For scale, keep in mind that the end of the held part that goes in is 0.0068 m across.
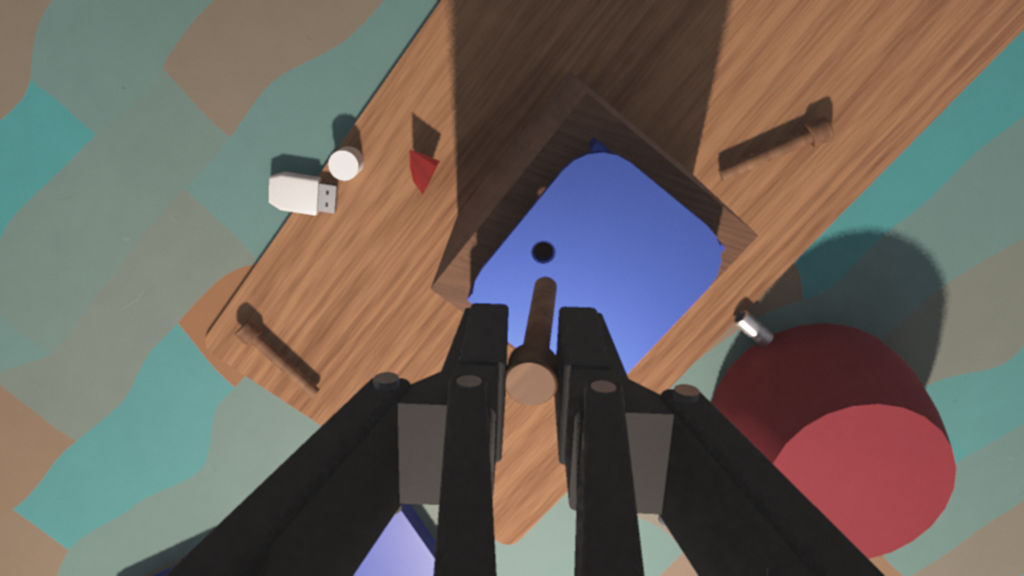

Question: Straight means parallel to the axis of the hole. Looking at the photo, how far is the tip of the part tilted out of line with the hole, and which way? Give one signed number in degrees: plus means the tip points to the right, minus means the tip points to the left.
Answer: 5°
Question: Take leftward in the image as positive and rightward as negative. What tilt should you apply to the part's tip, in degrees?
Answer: 5°
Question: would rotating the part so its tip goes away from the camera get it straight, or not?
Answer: yes
